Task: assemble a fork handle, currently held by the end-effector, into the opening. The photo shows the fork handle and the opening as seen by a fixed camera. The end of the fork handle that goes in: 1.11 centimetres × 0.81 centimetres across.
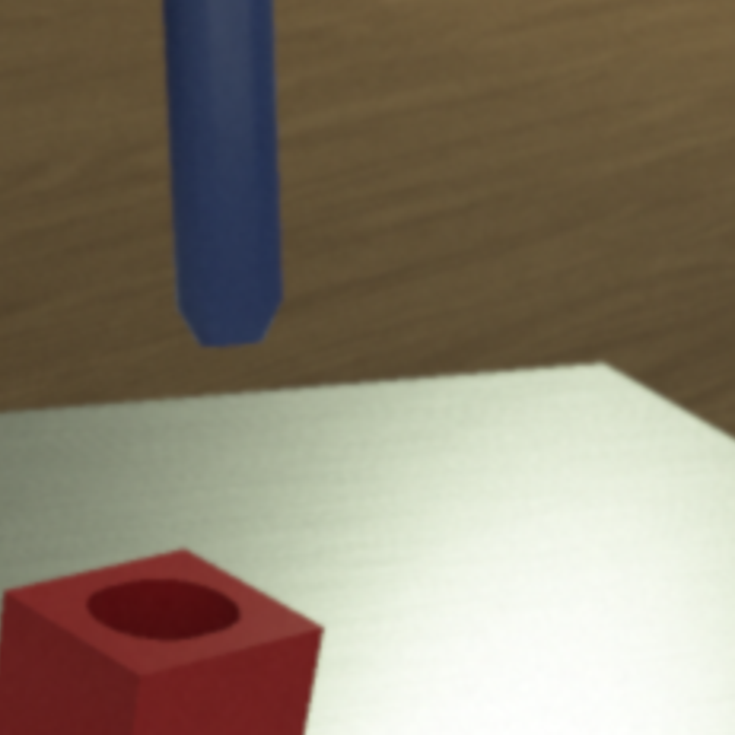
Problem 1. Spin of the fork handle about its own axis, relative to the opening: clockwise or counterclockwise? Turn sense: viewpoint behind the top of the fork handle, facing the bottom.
clockwise
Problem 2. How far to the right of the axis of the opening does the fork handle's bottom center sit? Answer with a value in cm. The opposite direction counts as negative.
+0.30
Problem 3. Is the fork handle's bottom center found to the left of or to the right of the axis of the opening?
right
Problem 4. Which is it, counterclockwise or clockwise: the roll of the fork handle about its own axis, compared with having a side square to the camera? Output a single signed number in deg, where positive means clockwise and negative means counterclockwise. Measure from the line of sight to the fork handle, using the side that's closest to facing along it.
-17
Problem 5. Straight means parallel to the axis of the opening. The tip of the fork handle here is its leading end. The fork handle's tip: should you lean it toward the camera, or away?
away
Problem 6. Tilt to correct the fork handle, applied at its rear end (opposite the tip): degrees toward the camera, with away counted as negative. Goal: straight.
12°
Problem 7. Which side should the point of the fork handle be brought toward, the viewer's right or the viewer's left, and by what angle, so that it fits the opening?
The viewer's left, 11°
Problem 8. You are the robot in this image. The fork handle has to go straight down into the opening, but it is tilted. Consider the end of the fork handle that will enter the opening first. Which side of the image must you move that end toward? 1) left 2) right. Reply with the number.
1
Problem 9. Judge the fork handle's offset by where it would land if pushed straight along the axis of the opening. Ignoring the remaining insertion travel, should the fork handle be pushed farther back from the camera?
No.
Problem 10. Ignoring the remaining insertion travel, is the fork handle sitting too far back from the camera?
Yes.
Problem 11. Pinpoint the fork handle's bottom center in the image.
[231, 342]
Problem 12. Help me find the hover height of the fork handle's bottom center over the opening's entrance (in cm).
2.91
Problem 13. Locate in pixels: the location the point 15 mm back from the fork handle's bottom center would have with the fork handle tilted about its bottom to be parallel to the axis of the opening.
[252, 197]
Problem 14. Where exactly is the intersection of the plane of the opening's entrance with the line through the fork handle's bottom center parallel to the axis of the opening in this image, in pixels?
[192, 600]
